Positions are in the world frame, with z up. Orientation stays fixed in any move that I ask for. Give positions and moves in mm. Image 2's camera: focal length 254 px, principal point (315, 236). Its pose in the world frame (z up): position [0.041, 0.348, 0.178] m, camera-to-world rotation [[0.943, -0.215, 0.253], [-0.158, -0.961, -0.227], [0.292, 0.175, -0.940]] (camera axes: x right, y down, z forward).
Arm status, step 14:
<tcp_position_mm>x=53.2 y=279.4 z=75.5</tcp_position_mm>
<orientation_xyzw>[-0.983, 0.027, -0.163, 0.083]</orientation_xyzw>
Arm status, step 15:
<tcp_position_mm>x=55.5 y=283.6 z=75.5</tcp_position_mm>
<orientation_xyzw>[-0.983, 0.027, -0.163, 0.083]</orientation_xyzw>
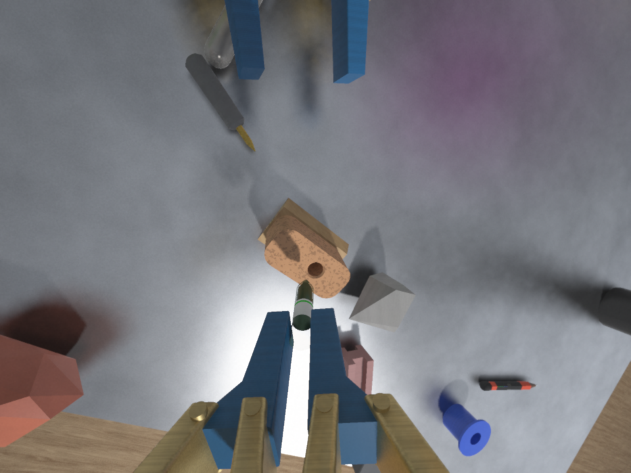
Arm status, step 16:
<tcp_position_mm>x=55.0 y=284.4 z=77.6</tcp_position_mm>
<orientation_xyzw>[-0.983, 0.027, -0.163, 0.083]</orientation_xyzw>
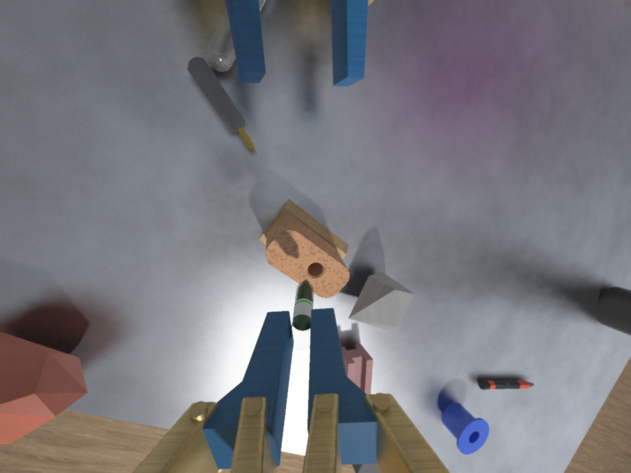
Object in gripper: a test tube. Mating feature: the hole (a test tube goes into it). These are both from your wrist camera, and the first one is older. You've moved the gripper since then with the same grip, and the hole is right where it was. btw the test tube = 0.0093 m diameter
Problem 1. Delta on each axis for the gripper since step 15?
x=-0.5 y=0.8 z=2.1
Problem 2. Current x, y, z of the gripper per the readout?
x=55.0 y=284.4 z=77.6
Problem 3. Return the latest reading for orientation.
[-0.983, 0.027, -0.163, 0.083]
